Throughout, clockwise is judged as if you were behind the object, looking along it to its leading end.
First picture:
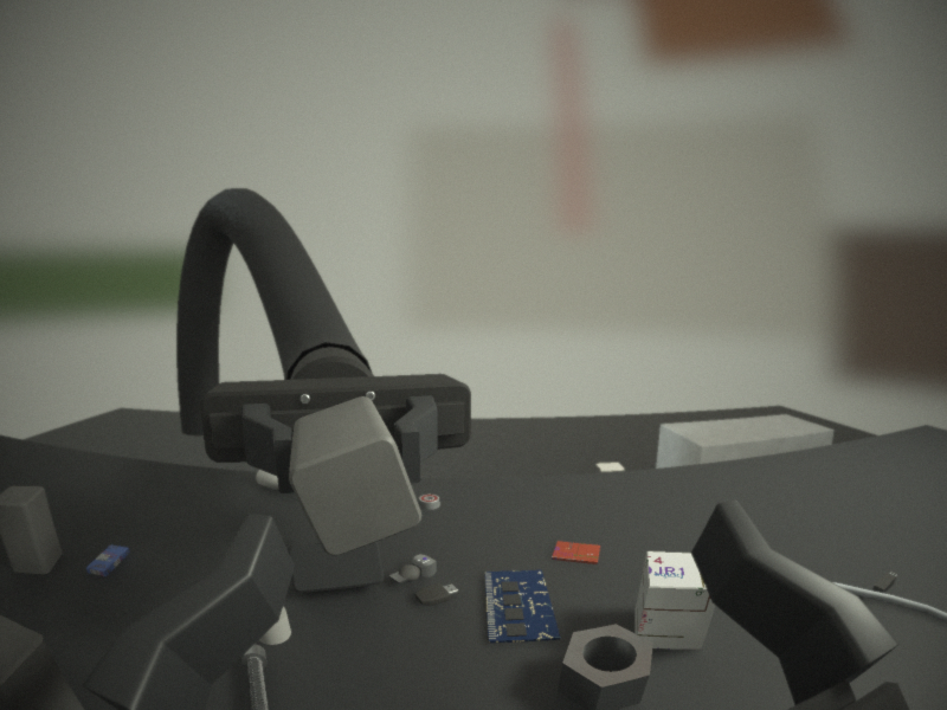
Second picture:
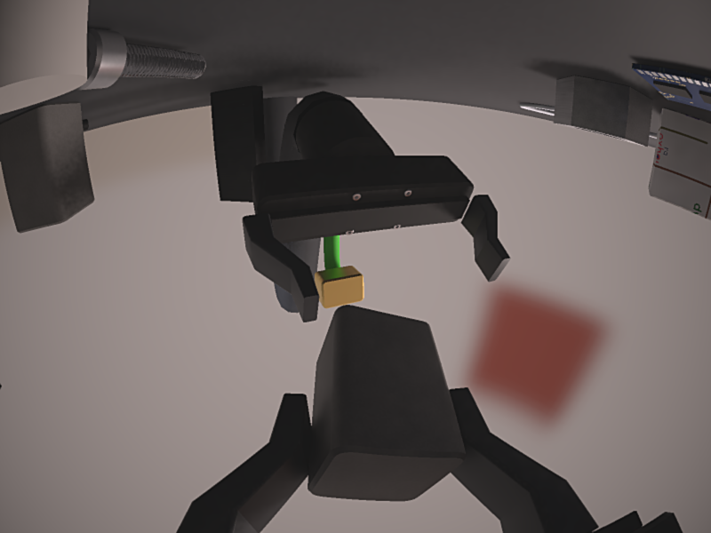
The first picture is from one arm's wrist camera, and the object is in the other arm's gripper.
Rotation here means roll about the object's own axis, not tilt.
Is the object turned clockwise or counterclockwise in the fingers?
Clockwise

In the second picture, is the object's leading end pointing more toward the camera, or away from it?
Away
